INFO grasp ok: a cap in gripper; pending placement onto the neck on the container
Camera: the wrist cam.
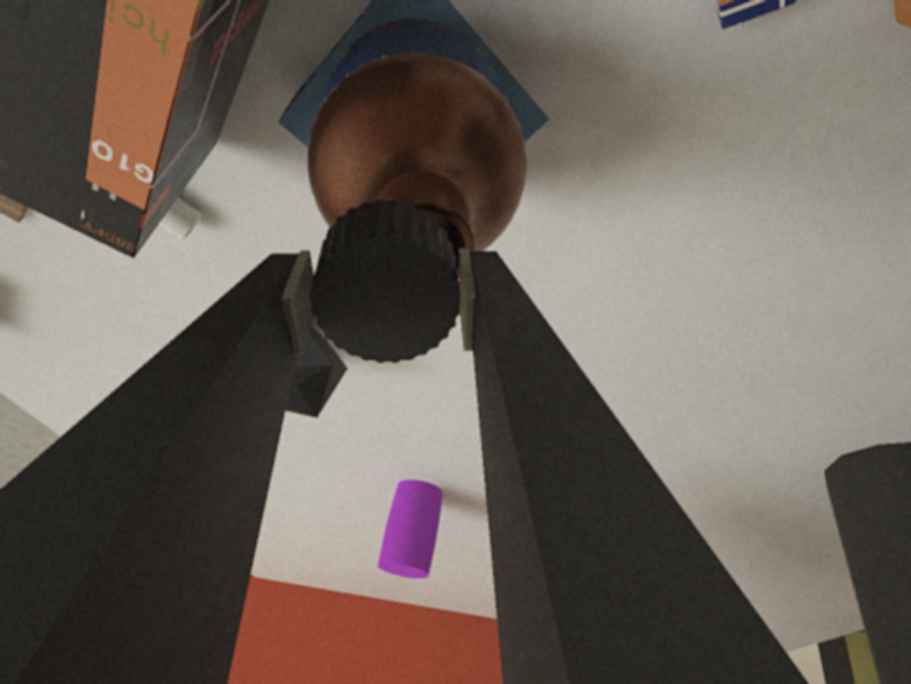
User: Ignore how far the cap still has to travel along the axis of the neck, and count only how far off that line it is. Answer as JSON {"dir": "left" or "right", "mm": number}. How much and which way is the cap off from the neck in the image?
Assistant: {"dir": "left", "mm": 6.8}
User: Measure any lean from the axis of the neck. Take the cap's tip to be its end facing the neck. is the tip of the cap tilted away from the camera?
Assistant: yes
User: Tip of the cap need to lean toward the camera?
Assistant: Yes
